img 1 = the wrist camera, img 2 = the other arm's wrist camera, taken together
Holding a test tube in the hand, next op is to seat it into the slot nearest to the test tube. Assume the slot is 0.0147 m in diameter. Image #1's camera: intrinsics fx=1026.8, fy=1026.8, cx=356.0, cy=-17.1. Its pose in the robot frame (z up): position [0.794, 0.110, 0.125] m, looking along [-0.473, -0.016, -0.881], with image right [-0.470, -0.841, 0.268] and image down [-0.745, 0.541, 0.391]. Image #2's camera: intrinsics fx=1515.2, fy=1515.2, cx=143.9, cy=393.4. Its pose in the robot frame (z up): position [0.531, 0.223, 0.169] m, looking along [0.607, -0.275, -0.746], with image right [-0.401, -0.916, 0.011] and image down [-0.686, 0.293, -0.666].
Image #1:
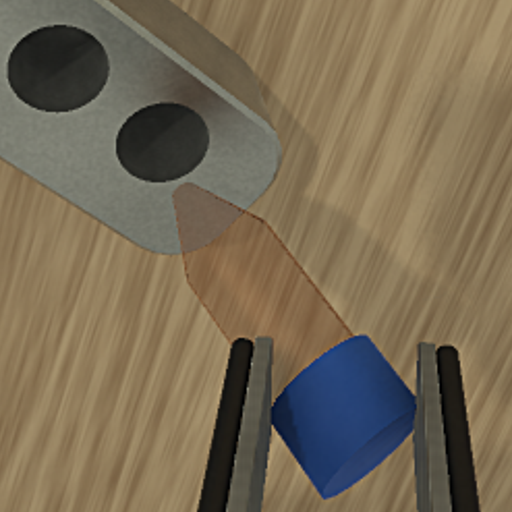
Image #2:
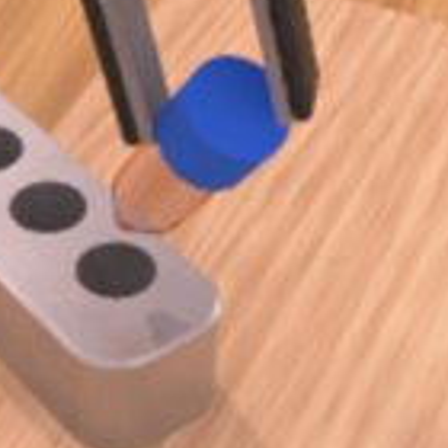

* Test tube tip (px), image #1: [182, 190]
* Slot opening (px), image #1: [163, 143]
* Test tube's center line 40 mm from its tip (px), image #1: [344, 412]
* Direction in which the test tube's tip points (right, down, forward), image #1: [-0.61, -0.62, 0.49]
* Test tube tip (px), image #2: [123, 221]
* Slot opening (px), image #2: [115, 269]
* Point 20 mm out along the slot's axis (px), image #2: [115, 183]
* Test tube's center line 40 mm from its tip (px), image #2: [221, 125]
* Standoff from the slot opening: 12.3 mm
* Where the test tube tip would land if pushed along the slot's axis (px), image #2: [123, 273]
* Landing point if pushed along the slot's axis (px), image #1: [173, 146]
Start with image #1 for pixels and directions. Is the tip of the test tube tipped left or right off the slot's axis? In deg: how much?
Left, 21 degrees
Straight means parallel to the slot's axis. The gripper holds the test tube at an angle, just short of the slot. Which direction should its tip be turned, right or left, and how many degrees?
Right, 21 degrees
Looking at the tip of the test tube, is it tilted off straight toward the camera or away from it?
Toward
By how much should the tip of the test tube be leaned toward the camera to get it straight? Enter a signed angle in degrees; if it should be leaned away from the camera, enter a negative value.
-26°
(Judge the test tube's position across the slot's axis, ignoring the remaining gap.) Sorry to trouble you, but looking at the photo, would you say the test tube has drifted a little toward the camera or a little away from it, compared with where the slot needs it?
away
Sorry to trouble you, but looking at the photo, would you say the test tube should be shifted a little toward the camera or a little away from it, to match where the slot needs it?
toward
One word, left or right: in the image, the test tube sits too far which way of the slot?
right
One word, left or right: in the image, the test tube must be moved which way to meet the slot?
left
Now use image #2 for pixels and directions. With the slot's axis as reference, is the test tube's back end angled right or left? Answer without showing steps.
Right
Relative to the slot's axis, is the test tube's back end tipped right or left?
Right
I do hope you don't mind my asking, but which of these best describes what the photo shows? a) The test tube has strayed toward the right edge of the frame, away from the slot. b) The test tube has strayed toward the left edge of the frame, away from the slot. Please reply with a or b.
a
